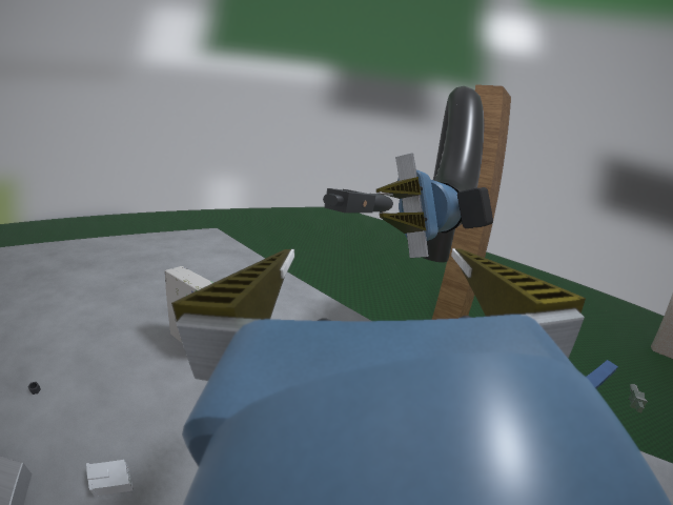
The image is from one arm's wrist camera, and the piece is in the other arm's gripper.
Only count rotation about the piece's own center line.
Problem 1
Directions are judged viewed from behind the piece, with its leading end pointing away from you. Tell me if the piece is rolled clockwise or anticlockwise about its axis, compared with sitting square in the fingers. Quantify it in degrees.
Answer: anticlockwise, 21°

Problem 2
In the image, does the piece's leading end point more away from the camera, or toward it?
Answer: toward

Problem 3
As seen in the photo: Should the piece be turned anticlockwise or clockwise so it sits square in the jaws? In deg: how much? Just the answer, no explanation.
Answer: anticlockwise, 21°

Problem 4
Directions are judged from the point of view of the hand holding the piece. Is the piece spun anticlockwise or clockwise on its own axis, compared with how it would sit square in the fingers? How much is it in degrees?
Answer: anticlockwise, 21°

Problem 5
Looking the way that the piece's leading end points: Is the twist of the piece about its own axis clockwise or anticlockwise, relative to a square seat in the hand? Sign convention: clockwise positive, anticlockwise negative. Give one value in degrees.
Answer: -21
